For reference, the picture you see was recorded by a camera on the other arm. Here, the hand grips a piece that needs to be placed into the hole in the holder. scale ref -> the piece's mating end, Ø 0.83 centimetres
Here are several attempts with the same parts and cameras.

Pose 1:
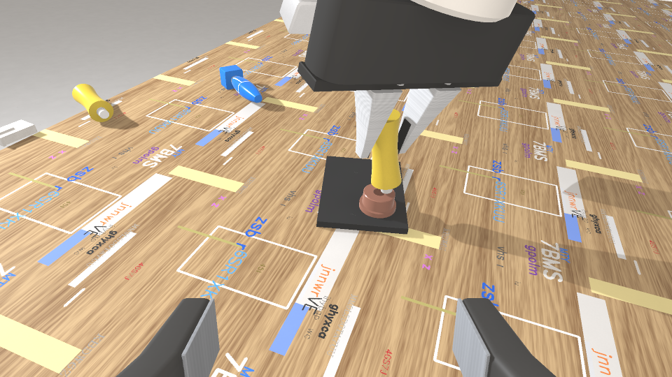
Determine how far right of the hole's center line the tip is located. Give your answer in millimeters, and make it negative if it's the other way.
4.8

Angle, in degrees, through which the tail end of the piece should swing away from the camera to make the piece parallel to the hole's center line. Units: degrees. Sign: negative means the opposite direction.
2

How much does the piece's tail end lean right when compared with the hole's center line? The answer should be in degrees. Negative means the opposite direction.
-9

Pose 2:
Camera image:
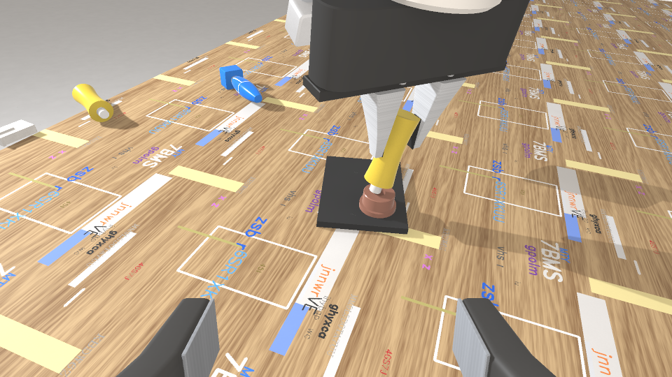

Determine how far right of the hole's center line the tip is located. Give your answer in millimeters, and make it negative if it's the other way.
-3.3

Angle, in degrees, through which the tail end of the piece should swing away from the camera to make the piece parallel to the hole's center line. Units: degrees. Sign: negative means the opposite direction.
-10

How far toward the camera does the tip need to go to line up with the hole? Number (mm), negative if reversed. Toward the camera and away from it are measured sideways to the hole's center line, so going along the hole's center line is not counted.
-1.8

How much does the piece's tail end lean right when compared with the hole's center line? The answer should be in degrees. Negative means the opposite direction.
12

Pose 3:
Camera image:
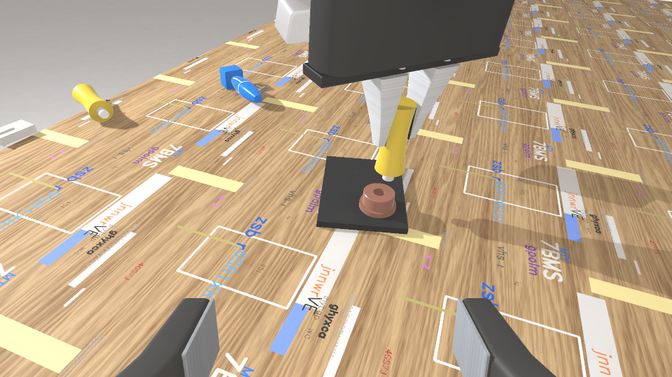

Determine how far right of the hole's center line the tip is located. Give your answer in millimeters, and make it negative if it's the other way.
4.5

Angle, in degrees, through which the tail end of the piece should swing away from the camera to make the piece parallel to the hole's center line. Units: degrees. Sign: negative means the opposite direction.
0

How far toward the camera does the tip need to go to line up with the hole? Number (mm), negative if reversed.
9.3

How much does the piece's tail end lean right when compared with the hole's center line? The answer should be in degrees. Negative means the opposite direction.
0

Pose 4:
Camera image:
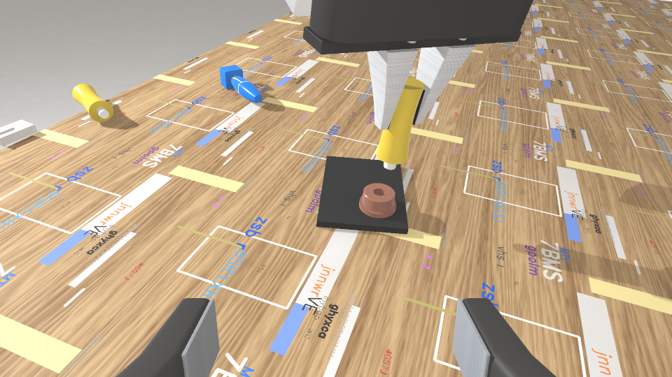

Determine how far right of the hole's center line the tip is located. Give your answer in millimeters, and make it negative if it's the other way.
4.2

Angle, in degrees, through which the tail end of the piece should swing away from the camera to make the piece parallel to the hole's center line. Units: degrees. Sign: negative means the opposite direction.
-2

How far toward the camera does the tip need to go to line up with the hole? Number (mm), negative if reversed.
-2.1

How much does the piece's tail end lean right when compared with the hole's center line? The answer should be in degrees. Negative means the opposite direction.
2

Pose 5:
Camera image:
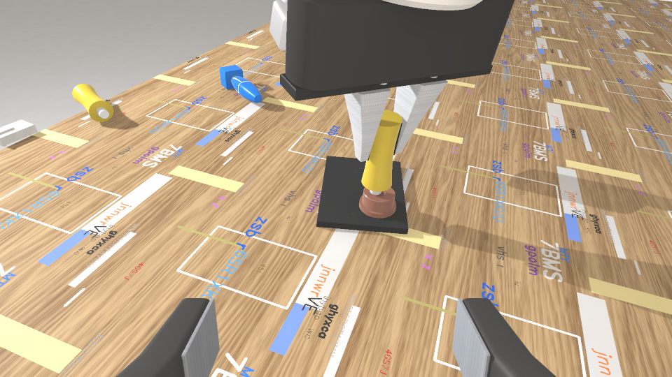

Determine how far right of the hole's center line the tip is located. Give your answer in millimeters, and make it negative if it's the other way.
-2.7

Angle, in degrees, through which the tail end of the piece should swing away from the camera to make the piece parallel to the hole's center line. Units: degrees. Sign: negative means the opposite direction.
3

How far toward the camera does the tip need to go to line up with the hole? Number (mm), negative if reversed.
-2.2

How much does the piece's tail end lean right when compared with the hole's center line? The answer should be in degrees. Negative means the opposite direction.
-1

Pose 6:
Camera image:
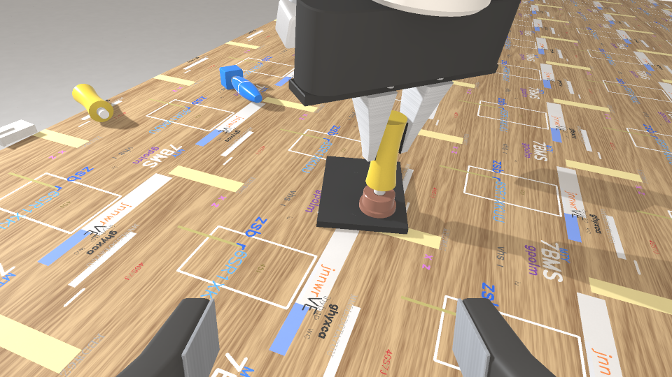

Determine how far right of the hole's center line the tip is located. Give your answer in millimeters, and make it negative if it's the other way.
0.0

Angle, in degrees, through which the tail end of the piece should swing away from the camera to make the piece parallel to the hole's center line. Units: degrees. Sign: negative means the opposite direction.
0

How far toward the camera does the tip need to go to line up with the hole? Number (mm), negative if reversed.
0.0

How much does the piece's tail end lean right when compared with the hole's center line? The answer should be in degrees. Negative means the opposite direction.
0
